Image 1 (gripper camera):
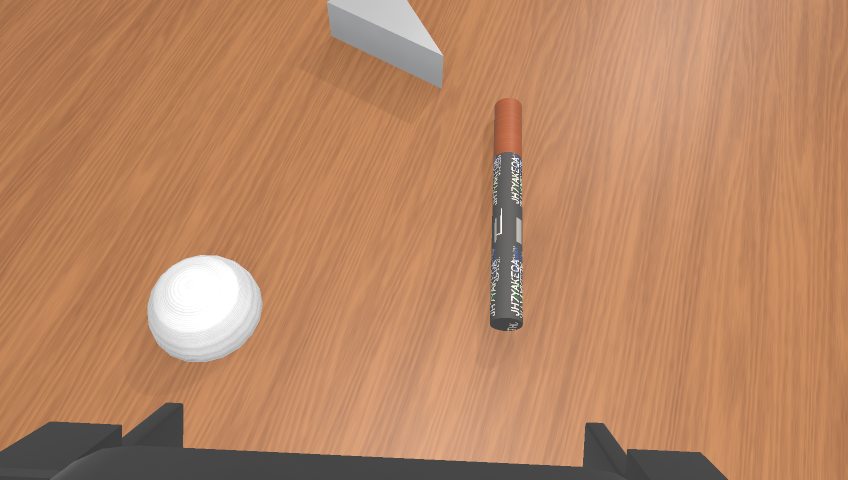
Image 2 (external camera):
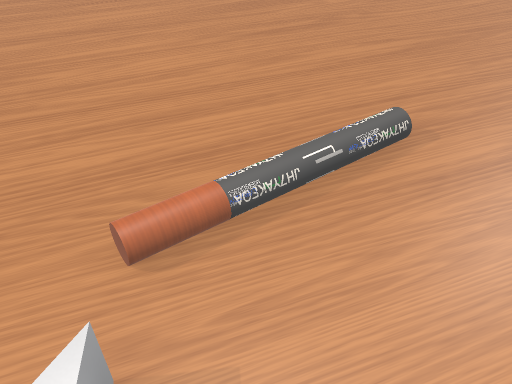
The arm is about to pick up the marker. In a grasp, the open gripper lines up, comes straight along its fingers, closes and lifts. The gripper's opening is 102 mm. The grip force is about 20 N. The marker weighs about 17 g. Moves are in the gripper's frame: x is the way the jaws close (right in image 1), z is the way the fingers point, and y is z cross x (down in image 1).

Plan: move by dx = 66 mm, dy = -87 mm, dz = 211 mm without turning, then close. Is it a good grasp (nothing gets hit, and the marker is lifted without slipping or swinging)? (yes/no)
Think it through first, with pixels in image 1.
Open fingertips: (444, 149) and (626, 157)
Their height above the table: 11 mm
Way in: clear.
The fingers overlap it by 11 mm from their tips.
Width at the pads: 16 mm
Once gripped, the pads press on it about 15° from head-on.
Weight: about 17 g
Center of mass: (507, 204)
The pads can hold that.
Answer: yes
